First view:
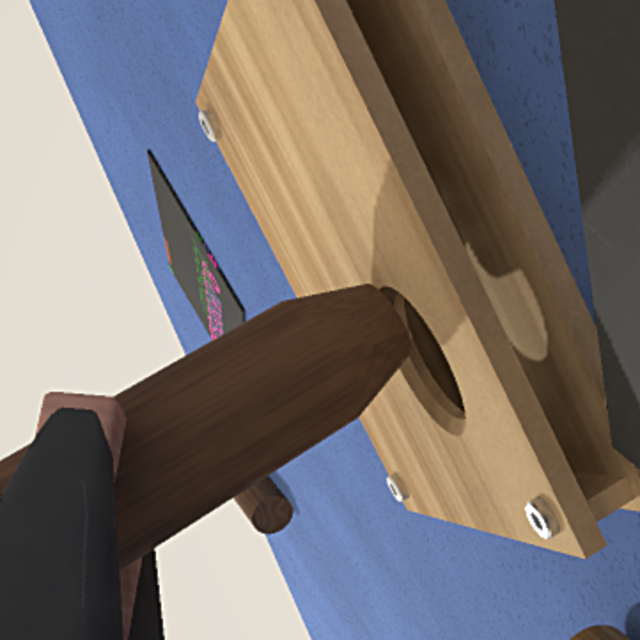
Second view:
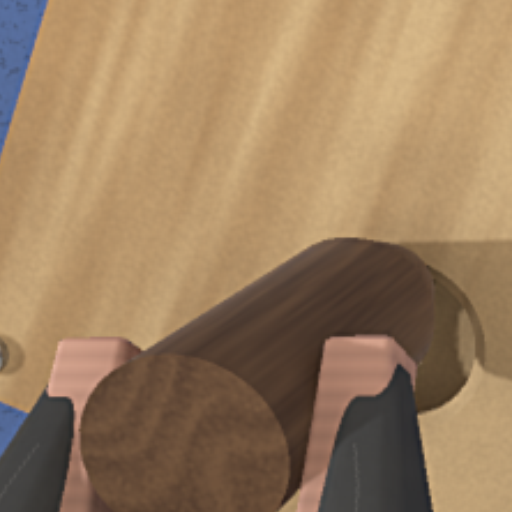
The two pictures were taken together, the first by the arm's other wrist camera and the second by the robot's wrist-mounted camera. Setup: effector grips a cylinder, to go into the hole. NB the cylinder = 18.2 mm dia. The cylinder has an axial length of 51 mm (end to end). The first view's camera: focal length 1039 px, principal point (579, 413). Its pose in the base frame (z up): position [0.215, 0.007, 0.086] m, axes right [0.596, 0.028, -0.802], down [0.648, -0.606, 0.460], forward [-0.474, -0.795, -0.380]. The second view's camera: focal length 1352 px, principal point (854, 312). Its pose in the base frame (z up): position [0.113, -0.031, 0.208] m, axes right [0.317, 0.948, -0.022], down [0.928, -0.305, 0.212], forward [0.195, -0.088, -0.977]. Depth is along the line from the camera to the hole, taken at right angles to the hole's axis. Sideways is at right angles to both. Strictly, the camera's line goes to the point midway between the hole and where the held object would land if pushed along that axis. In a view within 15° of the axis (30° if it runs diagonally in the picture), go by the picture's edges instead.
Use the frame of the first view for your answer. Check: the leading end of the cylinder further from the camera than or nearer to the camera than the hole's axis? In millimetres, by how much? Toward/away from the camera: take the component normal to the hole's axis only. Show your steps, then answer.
The first view: tip at (386, 320), hole at (420, 362)
The second view: tip at (388, 287), hole at (395, 346)
Let g be the gap along the axis, d the offset away from the first view's camera, and s the offset downward in the first view
s ≈ -7.1 mm
In the first view it looks 1.3 mm out along the axis: 0.96 g + 0.28 d + 0.01 s = 1.3
In the second view it looks -6.4 mm across the axis (down is positive): -0.81 d + 0.59 s = -6.4
Solving: g = 0.6 mm, d = 2.7 mm
So: 2.7 mm further
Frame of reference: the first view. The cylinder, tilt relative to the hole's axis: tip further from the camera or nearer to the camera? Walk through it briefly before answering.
If it were straight, the cylinder would be seen about 74° from end-on
It's seen about 72° from end-on
Its rear end leans 74 - 72 = 2° nearer to the camera, so its tip points further from the camera
So: further
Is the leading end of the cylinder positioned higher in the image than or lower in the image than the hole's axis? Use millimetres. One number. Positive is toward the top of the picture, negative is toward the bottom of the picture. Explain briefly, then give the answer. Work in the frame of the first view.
Tip at (386, 320), hole at (420, 362)
Gap along the axis ≈ 0.7 mm
Pushed straight in, it lands at (391, 318)
Its miss has a component of 52.9 px toward the top of the picture
Scale that way ≈ 7.44 px/mm
Offset = 52.9 / 7.44 = 7.1 mm
So: 7.1
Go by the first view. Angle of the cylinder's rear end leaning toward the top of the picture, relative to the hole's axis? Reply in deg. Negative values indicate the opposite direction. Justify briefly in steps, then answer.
Tip at (386, 320)
30 mm back along its center line: (189, 439)
If it were straight, that would be at (178, 422)
The difference has a component of 20.6 px toward the bottom of the picture
At about 8.1 px/mm, that's 20.6 / 8.1 = 2.5 mm
Its rear end leans asin(2.5 / 30) = 5° that way, so its tip points toward the top of the picture
So: -5
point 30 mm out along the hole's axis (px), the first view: (212, 469)
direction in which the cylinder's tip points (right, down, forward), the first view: [0.75, -0.53, 0.40]
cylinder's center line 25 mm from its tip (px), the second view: (305, 354)
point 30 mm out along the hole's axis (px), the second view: (290, 416)
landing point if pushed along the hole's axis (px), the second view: (390, 286)
